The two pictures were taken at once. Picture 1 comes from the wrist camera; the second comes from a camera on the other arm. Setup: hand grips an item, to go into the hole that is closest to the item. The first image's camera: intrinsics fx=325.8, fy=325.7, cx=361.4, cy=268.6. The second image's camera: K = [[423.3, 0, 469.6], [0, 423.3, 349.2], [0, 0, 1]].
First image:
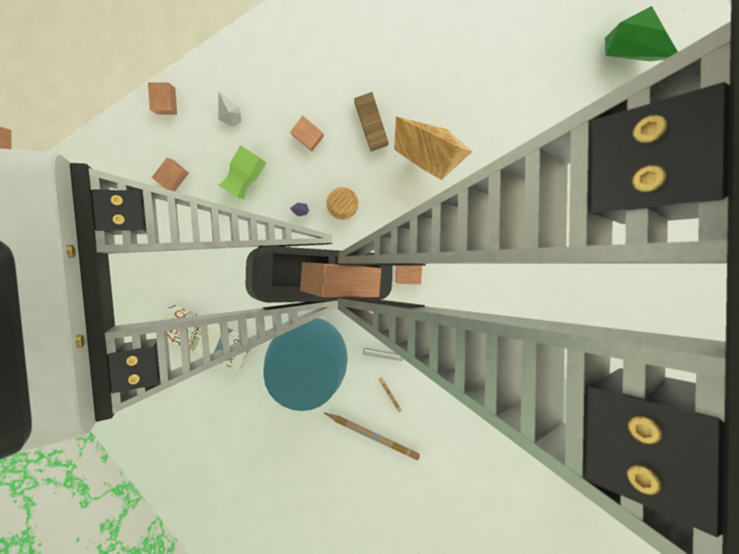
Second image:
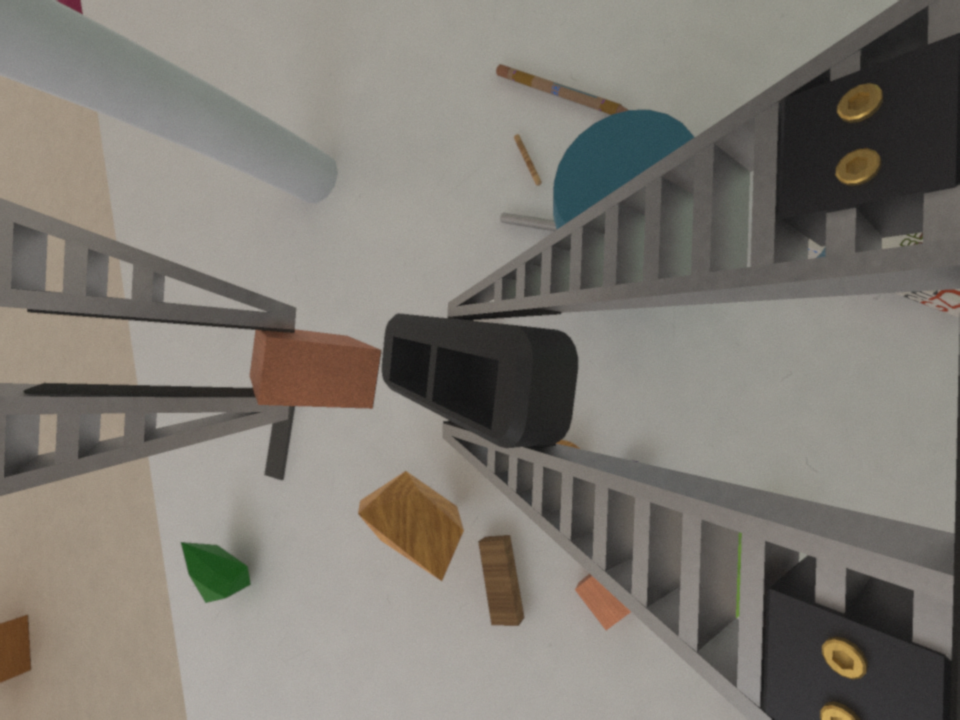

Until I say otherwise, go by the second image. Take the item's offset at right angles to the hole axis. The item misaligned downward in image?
No

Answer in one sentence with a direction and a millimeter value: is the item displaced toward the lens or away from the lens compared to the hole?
It is displaced 2 mm away from the lens.

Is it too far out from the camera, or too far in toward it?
Too far out from the camera, 2 mm.

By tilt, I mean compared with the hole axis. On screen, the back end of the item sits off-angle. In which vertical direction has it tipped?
Up

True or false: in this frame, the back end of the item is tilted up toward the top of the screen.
True
